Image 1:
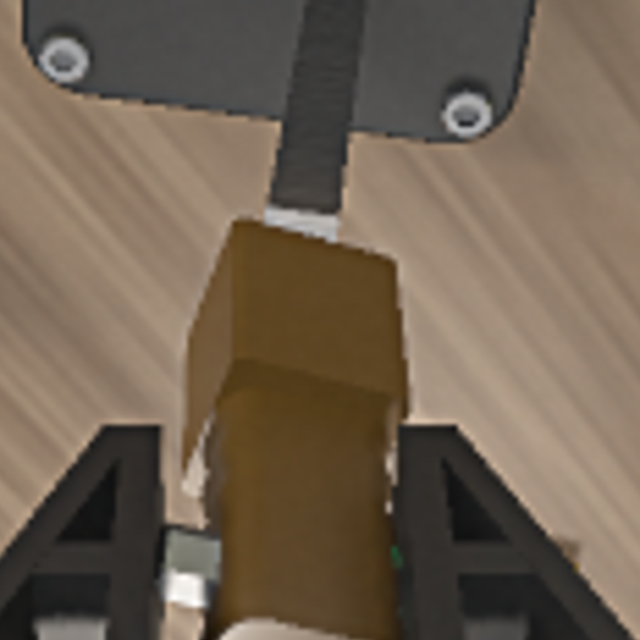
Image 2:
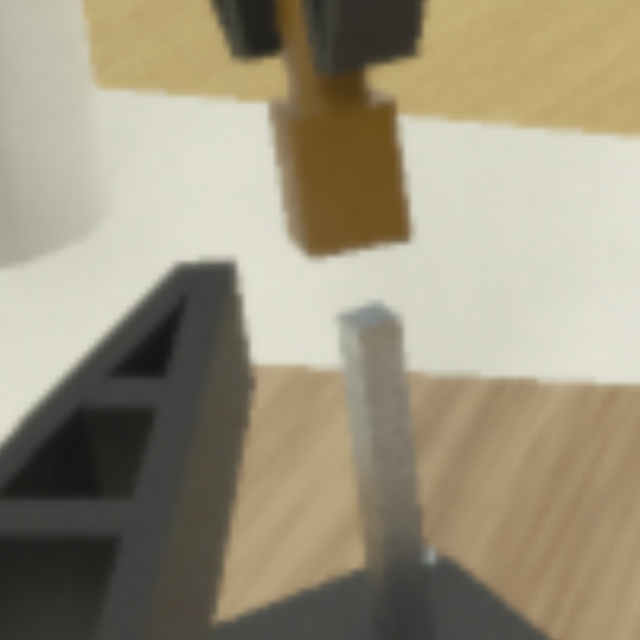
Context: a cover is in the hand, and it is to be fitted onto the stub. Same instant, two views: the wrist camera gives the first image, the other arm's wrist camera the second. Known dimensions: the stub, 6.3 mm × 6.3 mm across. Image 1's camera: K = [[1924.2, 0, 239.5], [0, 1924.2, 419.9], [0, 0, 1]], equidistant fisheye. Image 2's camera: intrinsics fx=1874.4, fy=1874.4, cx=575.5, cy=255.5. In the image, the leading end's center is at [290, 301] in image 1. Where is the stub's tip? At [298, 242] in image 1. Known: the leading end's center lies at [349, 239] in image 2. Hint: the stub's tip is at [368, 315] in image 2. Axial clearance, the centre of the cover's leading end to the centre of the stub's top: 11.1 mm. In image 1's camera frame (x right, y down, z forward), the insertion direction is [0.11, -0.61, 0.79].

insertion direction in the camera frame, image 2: [0.06, 0.92, 0.38]
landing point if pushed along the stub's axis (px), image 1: [301, 229]

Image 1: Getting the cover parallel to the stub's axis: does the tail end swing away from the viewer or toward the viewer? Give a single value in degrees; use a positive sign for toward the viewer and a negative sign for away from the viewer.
+1
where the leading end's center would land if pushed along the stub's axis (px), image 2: [358, 318]

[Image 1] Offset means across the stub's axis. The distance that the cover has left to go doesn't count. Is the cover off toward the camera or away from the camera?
toward the camera
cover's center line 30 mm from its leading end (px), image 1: [298, 560]

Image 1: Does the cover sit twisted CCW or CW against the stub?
It sits twisted 13° CW.
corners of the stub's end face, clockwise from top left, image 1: [266, 206], [339, 216], [330, 277], [259, 267]

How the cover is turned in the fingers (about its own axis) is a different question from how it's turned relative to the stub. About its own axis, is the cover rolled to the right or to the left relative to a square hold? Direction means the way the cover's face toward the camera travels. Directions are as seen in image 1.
right
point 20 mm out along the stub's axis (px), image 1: [276, 380]
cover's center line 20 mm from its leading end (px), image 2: [328, 86]
